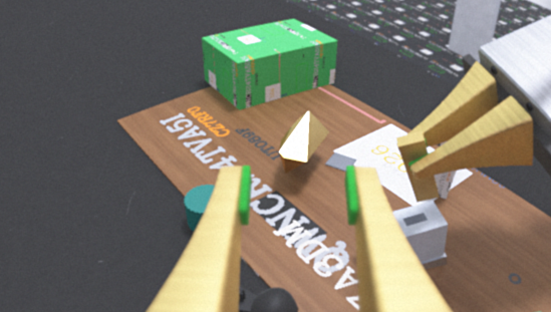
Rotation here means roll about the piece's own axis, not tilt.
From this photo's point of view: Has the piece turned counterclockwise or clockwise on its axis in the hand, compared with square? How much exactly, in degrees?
Clockwise, 16°
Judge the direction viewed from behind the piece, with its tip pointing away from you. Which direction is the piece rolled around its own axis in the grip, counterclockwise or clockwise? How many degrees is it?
Clockwise, 16°
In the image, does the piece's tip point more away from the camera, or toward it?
Away
